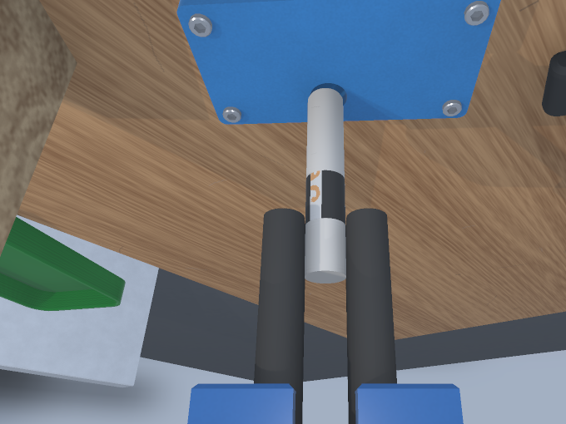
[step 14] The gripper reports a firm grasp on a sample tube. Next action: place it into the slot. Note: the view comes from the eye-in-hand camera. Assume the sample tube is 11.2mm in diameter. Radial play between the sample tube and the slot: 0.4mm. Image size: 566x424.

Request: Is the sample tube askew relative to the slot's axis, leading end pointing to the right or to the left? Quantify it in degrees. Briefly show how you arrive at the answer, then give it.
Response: Leading end at (325, 99)
50 mm back along its center line: (325, 244)
If it were straight, that would be at (321, 238)
The difference has a component of 4.3 px to the right
At about 3.71 px/mm, that's 4.3 / 3.71 = 1.2 mm
Its rear end leans asin(1.2 / 50) = 1° that way, so its leading end points to the left
Answer: Left, 1°
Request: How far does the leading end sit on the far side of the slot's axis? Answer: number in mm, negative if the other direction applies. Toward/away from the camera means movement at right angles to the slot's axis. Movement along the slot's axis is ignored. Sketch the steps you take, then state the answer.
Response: Leading end at (325, 99), slot at (328, 97)
Gap along the axis ≈ 2.0 mm
Pushed straight in, it lands at (325, 94)
Its miss has a component of 2.9 px nearer to the camera
Scale that way ≈ 2.33 px/mm
Offset = 2.9 / 2.33 = 1.2 mm
Answer: -1.2
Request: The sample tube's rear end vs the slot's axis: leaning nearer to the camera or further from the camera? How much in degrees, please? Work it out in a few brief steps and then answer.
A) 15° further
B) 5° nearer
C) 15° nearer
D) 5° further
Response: Leading end at (325, 99)
50 mm back along its center line: (325, 244)
If it were straight, that would be at (321, 238)
The difference has a component of 7.0 px further from the camera
At about 1.69 px/mm, that's 7.0 / 1.69 = 4.1 mm
Its rear end leans asin(4.1 / 50) = 5° that way, so its leading end points nearer to the camera
Answer: D
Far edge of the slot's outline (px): (328, 110)
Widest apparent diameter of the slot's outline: 37 px
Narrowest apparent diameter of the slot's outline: 28 px
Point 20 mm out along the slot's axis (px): (327, 146)
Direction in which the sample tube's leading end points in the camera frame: [0.00, -0.92, 0.39]
